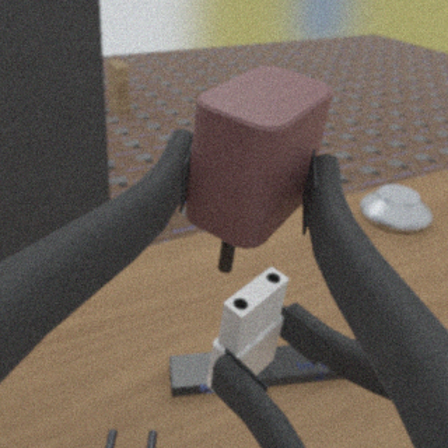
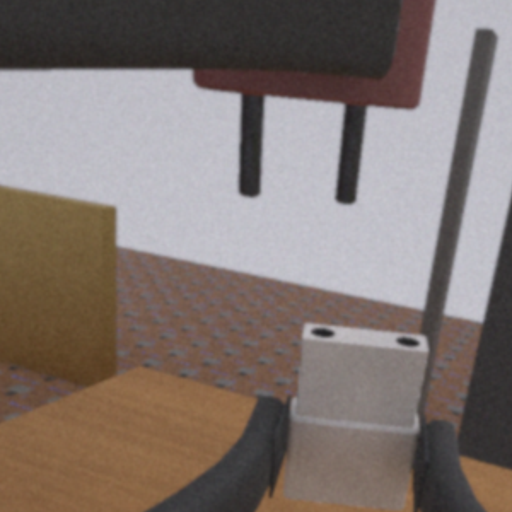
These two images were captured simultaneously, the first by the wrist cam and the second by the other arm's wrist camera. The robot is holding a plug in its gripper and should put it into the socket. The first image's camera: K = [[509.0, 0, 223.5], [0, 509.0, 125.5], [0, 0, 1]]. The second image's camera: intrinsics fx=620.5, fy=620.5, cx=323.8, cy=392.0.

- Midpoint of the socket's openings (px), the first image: (257, 290)
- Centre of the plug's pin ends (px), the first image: (241, 252)
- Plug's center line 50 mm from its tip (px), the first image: (266, 107)
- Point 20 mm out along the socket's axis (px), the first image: (266, 247)
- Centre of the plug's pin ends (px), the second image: (297, 199)
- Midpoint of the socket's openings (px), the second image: (365, 337)
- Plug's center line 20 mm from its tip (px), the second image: (306, 86)
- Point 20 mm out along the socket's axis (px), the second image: (377, 248)
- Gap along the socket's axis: 28.6 mm
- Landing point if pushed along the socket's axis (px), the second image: (288, 331)
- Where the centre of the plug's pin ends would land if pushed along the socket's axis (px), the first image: (229, 318)
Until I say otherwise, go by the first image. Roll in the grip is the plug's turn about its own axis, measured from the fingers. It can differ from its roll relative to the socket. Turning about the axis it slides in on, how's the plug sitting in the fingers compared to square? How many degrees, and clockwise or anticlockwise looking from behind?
25 degrees clockwise
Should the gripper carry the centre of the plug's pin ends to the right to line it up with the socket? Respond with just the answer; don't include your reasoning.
Yes
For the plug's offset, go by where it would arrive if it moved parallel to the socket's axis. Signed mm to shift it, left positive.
-7.7 mm
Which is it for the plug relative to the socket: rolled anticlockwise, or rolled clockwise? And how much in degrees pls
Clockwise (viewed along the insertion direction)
Anticlockwise, 9°
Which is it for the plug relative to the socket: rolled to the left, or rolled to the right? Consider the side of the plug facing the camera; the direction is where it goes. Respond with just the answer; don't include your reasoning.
Right
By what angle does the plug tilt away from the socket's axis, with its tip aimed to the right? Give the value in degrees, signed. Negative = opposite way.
0
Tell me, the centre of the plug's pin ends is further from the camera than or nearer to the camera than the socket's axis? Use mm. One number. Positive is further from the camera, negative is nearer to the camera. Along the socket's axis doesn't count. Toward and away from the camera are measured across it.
-15.4
